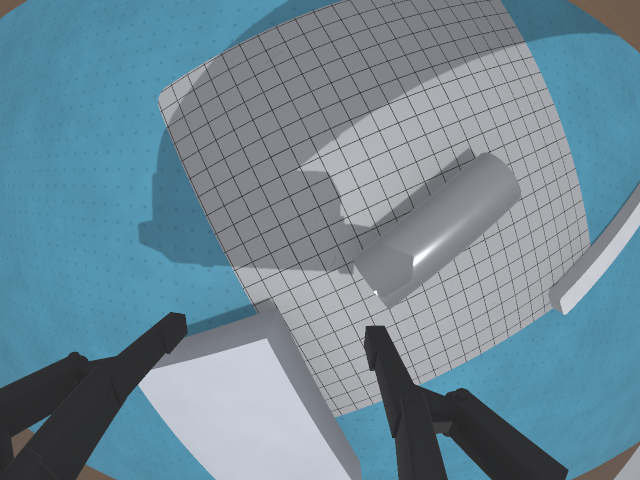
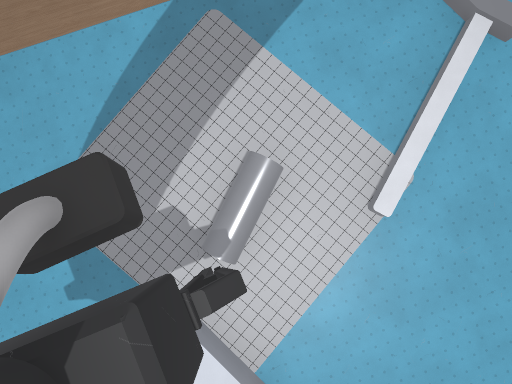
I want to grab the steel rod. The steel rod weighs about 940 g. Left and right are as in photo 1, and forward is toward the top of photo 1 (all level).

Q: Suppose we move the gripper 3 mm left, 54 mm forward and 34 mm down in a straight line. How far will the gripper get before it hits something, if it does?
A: All the way
